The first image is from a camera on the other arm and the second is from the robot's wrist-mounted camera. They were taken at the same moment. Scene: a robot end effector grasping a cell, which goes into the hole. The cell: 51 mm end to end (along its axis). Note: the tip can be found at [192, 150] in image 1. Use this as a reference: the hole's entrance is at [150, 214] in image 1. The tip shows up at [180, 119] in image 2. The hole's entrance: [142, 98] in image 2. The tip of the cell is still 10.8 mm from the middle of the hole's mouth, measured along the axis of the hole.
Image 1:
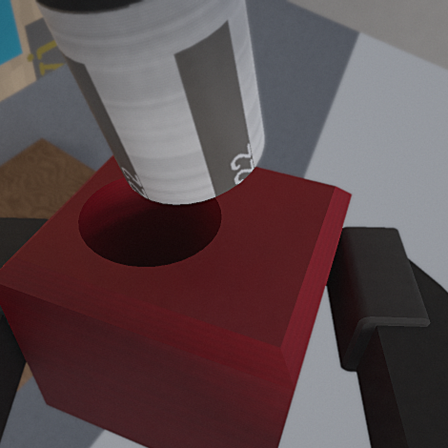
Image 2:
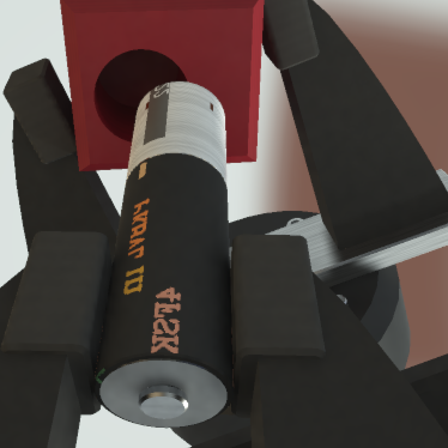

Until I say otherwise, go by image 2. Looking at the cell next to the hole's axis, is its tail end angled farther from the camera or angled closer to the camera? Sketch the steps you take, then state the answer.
Tip at [180, 119]
50 mm back along its center line: [163, 396]
If it were straight, that would be at [236, 301]
The difference has a component of 90.5 px farther from the camera
At about 8.07 px/mm, that's 90.5 / 8.07 = 11.2 mm
Its tail end leans asin(11.2 / 50) = 13° that way, so its tip points closer to the camera
Final answer: Farther
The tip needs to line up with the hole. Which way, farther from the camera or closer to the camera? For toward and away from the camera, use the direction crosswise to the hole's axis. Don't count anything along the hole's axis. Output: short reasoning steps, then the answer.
Image 2: tip at [180, 119], hole at [142, 98]
Image 1: tip at [192, 150], hole at [150, 214]
Let g be the gap along the axis, d the offset away from image 2's camera, and s the offset to the right in image 2
s ≈ 5.5 mm
In image 2 it looks 4.2 mm out along the axis: 0.29 g + 0.95 d - 0.09 s = 4.2
In image 1 it looks 6.0 mm out along the axis: 0.76 g - 0.61 d - 0.22 s = 6.0
Solving: g = 10.8 mm, d = 1.6 mm
Final answer: Closer
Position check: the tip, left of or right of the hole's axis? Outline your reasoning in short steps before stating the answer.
Tip at [180, 119], hole at [142, 98]
Gap along the axis ≈ 10.8 mm
Pushed straight in, it lands at [174, 100]
Its miss has a component of 31.1 px right
Scale that way ≈ 5.67 px/mm
Offset = 31.1 / 5.67 = 5.5 mm
Final answer: Right
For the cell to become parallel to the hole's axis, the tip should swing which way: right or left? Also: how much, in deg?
Left, 10°
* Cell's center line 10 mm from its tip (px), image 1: [164, 62]
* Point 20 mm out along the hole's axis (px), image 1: [135, 44]
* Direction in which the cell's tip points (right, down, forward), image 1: [0.20, 0.57, 0.80]
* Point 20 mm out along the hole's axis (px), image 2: [148, 137]
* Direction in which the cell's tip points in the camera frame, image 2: [0.02, -0.70, 0.71]
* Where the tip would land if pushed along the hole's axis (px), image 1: [192, 230]
